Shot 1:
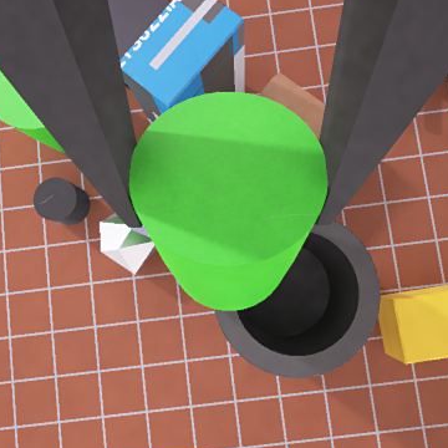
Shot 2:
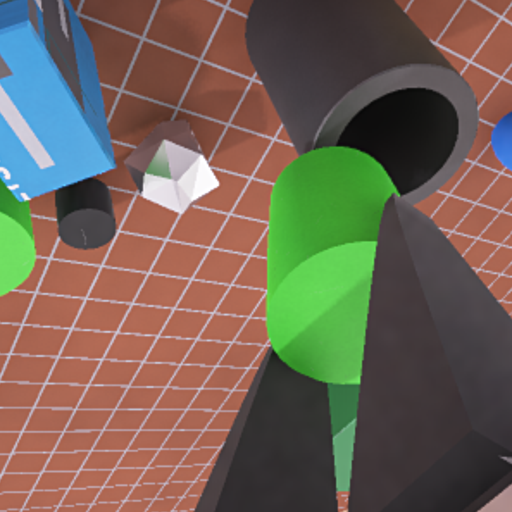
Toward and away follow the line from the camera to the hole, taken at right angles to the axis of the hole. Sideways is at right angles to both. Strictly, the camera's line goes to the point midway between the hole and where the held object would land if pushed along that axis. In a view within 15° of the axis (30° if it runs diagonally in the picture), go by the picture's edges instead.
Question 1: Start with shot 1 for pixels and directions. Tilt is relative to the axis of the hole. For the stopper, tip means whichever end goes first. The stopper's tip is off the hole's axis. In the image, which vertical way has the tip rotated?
Down

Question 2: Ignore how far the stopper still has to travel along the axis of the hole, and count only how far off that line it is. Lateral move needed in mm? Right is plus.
17.1 mm

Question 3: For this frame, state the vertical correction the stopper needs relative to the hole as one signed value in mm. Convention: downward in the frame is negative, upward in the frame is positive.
-9.5 mm
